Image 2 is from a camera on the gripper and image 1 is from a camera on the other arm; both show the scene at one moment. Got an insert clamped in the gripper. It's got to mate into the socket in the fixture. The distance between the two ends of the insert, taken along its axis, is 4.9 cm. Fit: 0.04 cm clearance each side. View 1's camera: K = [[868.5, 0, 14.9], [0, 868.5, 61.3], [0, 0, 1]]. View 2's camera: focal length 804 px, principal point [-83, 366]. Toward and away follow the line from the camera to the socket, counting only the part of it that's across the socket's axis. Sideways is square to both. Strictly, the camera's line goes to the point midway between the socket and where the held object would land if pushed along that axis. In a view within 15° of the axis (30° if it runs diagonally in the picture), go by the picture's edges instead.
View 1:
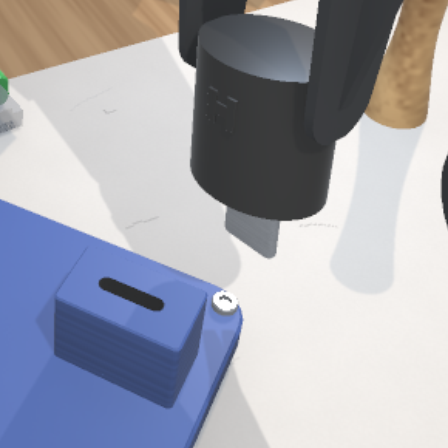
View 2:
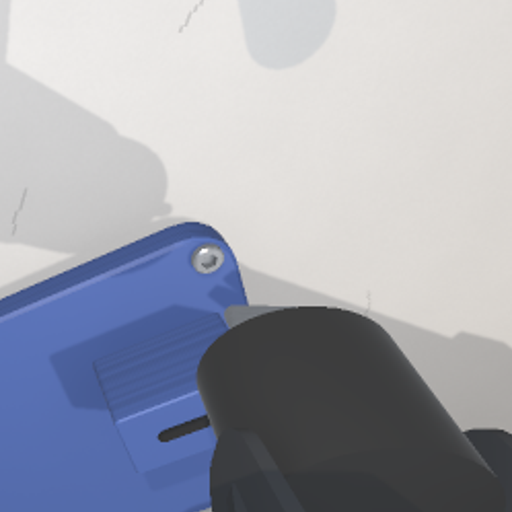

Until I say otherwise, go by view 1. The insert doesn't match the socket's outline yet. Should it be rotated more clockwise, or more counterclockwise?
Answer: It should be rotated more counterclockwise.

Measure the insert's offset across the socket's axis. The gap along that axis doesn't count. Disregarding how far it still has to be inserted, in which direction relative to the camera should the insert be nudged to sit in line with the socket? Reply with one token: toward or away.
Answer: toward

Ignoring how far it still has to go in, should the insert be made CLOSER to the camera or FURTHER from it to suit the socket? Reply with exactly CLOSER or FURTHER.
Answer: CLOSER

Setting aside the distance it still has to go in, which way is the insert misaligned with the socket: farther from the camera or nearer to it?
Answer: Farther

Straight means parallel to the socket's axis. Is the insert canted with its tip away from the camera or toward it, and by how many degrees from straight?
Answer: Tip toward the camera, 6.1°

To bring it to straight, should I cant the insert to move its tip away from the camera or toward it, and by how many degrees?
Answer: Tip away from the camera, 6.1°

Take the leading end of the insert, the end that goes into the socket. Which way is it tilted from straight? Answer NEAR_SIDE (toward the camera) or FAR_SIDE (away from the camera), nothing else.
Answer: NEAR_SIDE

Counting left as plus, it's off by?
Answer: -23.0 mm

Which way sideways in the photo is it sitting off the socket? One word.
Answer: right

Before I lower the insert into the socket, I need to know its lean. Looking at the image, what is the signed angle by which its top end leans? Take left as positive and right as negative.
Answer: 3.2°

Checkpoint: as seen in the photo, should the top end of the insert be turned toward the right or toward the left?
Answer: right
